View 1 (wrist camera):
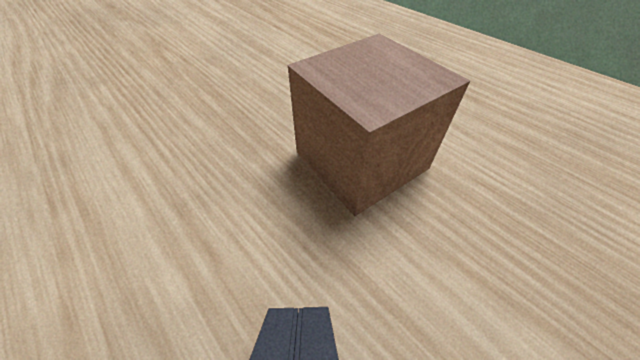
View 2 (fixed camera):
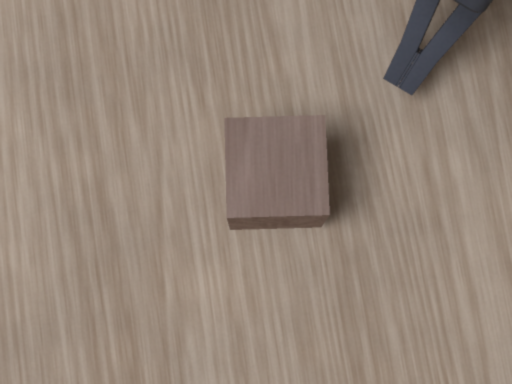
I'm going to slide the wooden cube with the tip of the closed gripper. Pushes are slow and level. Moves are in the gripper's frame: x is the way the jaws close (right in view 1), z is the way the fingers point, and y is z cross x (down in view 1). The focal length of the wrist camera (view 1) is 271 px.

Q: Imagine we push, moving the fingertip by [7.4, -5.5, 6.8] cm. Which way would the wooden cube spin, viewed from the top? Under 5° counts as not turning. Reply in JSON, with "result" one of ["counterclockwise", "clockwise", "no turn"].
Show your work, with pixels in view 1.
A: The push goes from [299, 322] to [446, 129].
In view 1, it goes mostly up.
The center of mass is at [367, 123]. Projected to the push's height, it's at [364, 139].
The push's line passes right of the center of mass.
Pushing up, right of the center of mass, turns it counterclockwise.
Answer: {"result": "counterclockwise"}

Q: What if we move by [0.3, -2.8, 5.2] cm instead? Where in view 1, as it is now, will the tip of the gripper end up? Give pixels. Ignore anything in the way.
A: [310, 190]

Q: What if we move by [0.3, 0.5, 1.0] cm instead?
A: [308, 313]
